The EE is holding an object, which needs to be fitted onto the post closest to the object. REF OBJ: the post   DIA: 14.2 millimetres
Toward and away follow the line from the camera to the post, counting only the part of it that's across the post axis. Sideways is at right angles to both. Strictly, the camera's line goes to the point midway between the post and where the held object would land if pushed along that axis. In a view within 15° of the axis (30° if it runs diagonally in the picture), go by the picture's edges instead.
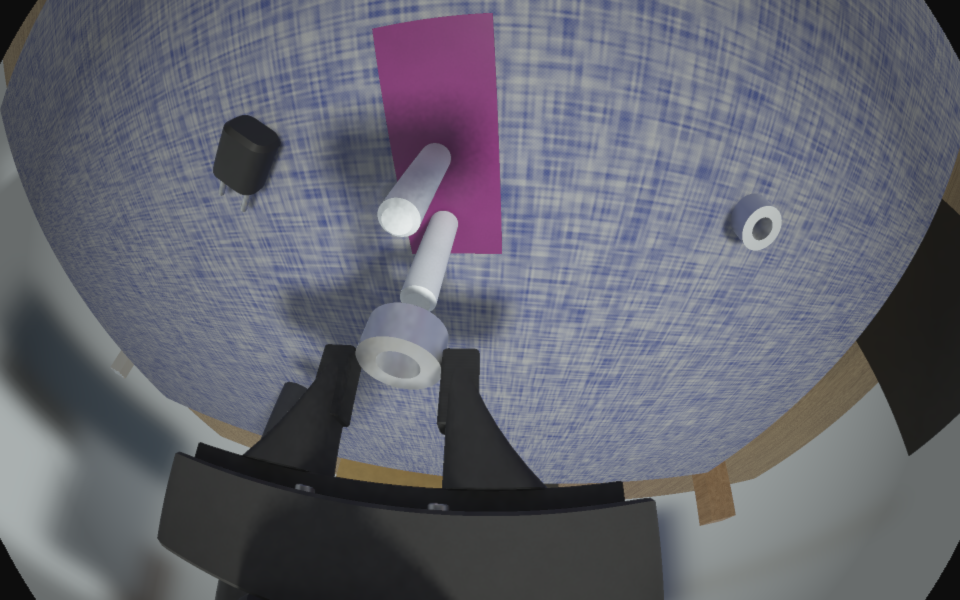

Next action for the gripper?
It's lined up and straight, so slide it straight on.
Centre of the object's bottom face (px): (408, 331)
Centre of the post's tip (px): (416, 303)
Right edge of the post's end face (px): (429, 307)
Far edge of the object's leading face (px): (401, 354)
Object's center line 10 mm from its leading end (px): (400, 354)
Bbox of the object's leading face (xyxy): [369, 302, 448, 357]
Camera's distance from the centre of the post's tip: 12.4 cm
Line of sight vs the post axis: 47 degrees
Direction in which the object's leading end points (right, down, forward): [0.09, -0.69, 0.72]
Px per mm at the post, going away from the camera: 1.8
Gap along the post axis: 13.8 mm
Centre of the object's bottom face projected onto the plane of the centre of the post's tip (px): (416, 304)
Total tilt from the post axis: 0 degrees
